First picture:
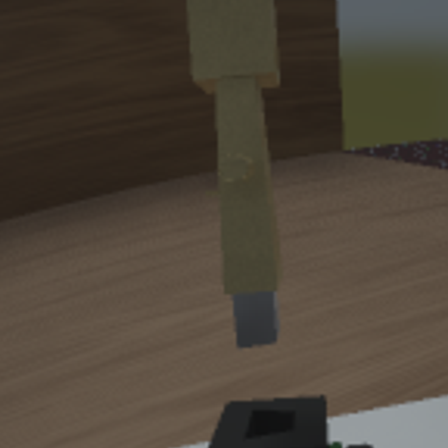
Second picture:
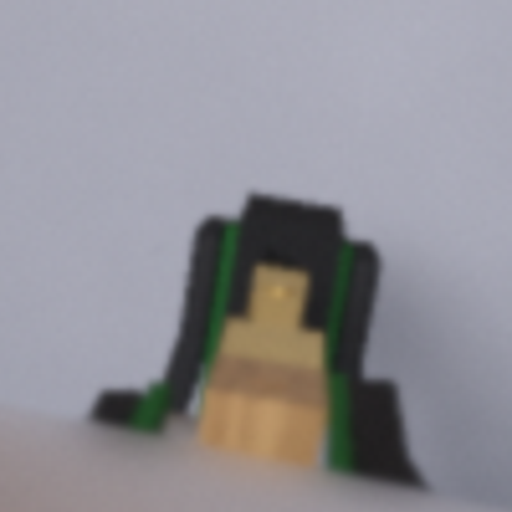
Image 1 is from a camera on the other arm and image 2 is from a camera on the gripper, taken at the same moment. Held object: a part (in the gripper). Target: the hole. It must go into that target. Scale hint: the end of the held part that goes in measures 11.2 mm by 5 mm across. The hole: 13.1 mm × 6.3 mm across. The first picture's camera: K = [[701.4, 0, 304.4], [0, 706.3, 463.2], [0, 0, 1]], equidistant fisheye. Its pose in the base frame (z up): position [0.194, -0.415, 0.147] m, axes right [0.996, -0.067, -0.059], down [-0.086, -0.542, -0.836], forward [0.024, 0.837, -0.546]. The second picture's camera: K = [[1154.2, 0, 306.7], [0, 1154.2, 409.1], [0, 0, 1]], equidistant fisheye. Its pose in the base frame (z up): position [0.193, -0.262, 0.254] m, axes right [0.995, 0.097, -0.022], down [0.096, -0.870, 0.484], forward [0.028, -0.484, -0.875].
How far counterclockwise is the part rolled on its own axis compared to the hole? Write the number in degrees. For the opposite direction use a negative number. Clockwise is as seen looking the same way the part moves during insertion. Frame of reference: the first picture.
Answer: 0

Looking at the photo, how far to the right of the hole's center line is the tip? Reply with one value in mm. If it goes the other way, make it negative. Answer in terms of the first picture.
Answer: 0

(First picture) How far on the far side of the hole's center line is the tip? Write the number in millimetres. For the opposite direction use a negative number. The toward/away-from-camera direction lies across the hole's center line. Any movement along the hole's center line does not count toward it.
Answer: 0
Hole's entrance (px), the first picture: [271, 421]
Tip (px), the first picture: [260, 338]
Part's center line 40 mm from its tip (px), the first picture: [236, 41]
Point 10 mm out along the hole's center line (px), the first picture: [264, 351]
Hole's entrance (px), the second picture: [280, 294]
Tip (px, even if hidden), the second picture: [275, 309]
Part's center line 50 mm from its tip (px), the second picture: [259, 428]
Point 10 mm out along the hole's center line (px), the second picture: [278, 309]
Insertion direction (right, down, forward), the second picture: [0.01, -0.30, 0.95]
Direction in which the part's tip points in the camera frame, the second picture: [0.00, -0.31, 0.95]
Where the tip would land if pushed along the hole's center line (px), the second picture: [277, 291]
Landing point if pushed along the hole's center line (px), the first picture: [268, 421]
